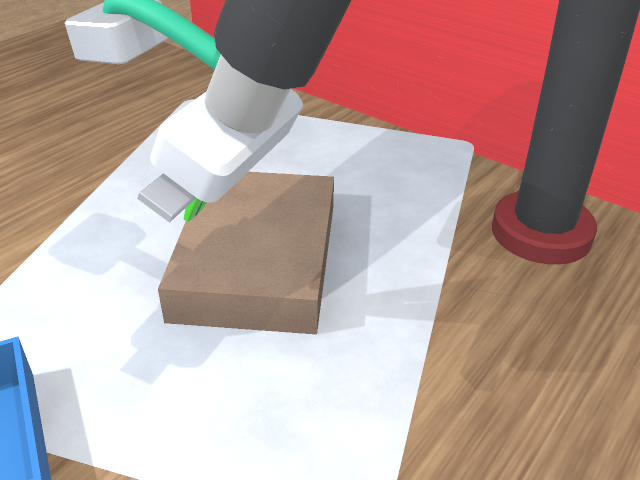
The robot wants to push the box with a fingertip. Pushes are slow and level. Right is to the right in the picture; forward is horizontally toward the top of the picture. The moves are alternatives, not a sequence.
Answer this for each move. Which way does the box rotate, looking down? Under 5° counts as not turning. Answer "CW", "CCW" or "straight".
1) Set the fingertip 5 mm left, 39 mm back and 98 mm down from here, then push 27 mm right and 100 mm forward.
straight
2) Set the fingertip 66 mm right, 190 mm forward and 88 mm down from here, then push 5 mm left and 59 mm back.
CW
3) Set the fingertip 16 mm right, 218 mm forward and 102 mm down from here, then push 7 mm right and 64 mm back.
straight
